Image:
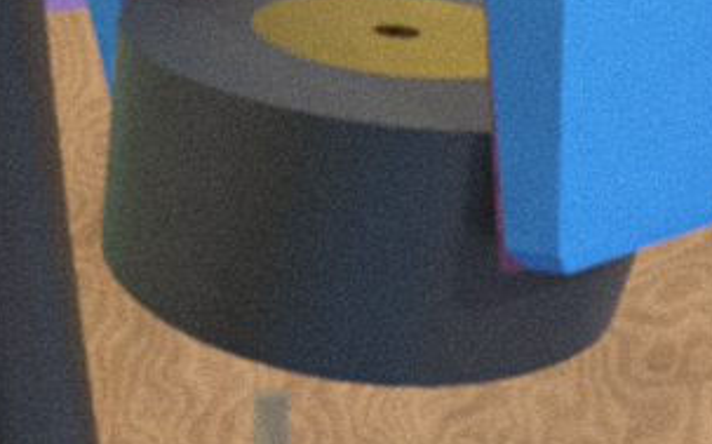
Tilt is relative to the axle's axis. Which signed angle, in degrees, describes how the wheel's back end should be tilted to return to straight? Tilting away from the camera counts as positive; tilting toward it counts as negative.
+16°
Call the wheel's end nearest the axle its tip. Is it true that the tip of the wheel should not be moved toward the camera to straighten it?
No
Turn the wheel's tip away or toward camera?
toward
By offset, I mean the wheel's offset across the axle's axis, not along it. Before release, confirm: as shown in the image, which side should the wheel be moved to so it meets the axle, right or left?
Left
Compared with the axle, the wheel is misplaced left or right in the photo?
Right
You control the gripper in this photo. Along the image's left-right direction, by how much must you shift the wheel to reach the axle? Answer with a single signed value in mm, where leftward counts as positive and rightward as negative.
+7.4 mm
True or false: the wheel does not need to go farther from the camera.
False
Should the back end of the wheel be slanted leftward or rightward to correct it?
It should be slanted leftward.
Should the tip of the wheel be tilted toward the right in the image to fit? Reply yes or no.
yes
